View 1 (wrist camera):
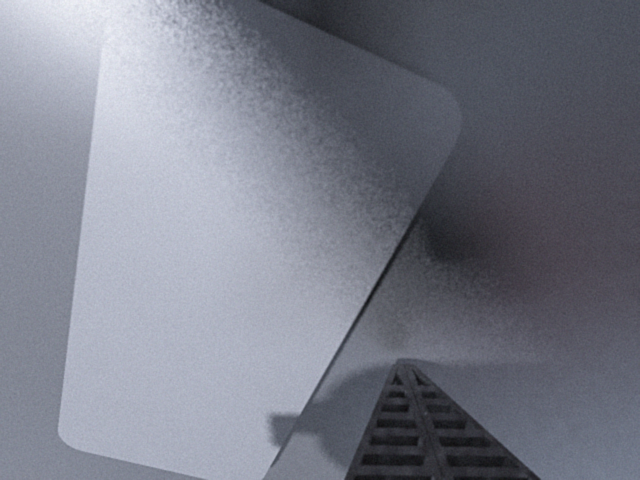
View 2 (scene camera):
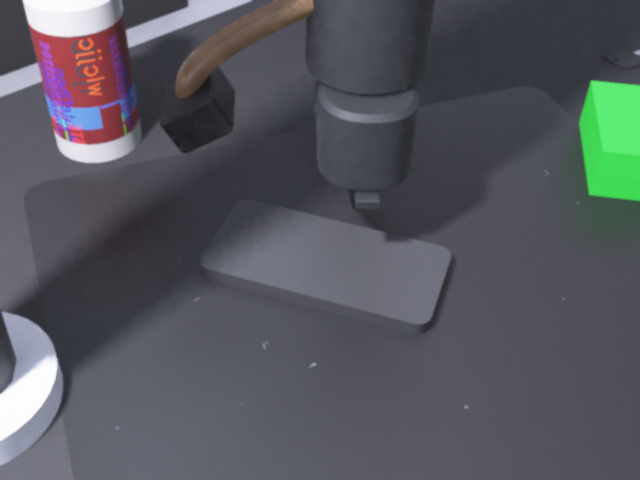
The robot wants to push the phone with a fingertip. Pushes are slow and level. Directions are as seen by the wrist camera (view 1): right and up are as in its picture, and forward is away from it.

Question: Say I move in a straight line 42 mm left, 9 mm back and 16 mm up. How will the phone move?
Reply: It slides along with almost no turn.
